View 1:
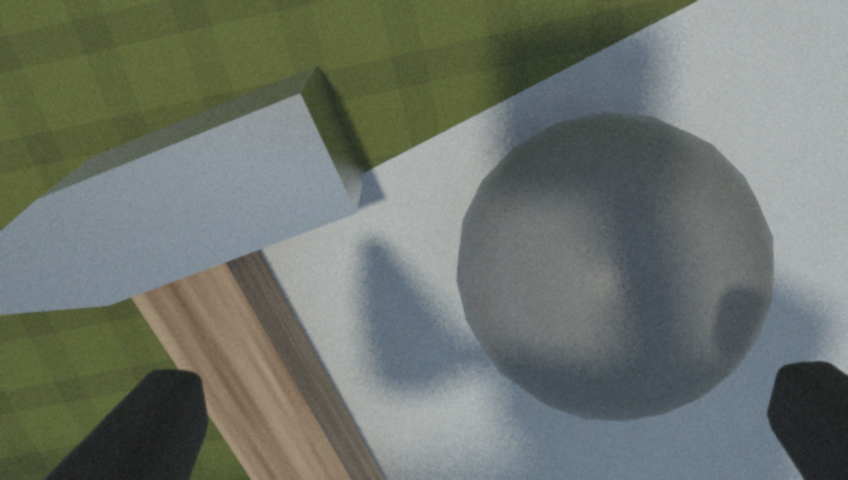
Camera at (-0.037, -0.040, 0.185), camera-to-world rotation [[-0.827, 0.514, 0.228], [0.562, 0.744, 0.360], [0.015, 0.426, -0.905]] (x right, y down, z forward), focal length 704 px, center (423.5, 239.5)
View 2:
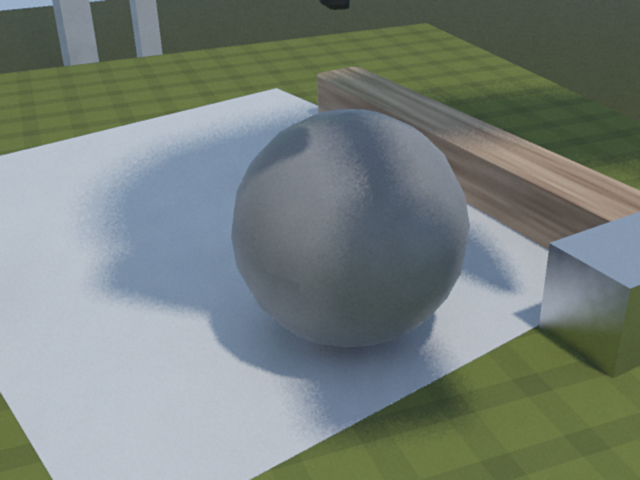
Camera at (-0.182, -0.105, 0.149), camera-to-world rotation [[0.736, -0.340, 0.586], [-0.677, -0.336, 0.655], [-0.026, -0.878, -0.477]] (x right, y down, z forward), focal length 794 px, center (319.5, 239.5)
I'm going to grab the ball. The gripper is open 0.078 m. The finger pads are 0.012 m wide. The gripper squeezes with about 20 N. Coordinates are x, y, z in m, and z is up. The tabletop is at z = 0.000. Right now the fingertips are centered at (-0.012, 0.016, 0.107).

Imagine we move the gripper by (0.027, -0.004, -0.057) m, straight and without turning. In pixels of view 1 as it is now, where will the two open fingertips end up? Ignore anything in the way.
(167, 278) and (527, 274)

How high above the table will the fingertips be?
0.050 m

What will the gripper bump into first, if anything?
The ball

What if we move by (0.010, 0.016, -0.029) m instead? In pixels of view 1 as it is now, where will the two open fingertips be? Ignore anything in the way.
(267, 383) and (685, 377)

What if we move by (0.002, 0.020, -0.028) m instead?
(308, 380) and (731, 375)

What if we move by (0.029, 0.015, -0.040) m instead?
(201, 389) and (579, 384)

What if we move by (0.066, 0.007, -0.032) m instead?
(26, 473) and (410, 468)

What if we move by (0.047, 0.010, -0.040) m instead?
(119, 412) and (492, 407)

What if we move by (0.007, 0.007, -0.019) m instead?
(233, 376) and (697, 370)

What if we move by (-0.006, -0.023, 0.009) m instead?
(91, 288) and (782, 281)

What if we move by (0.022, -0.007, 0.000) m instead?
(54, 438) and (608, 431)
